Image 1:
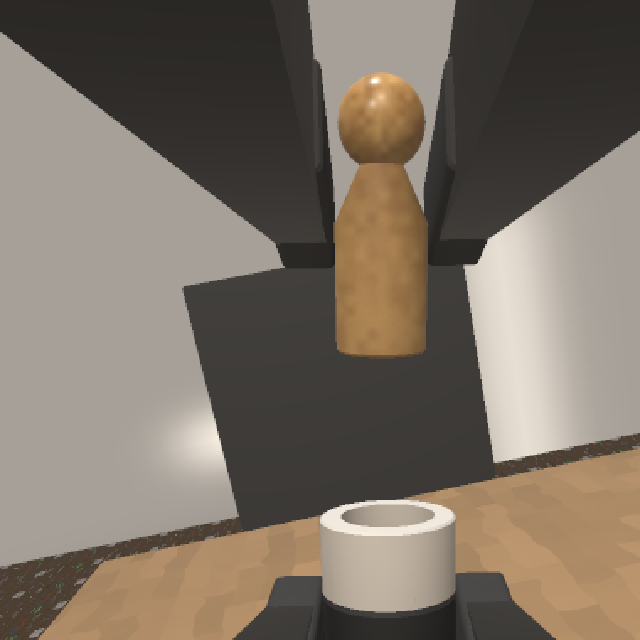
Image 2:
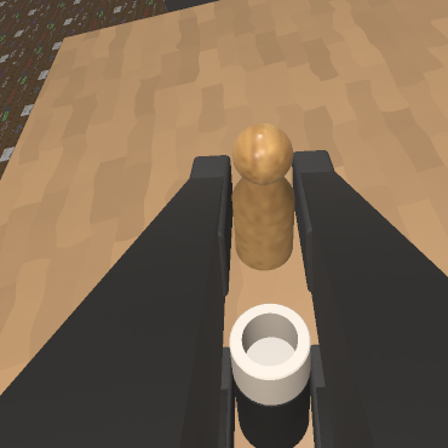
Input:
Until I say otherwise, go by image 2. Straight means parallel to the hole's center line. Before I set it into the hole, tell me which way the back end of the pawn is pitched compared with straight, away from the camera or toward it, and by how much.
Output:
Toward the camera by 7°
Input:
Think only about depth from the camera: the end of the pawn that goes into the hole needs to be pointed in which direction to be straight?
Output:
Toward the camera
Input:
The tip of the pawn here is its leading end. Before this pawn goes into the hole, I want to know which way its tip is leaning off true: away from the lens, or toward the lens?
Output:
Away from the lens
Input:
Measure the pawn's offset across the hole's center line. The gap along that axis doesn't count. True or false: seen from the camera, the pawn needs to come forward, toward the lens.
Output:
True
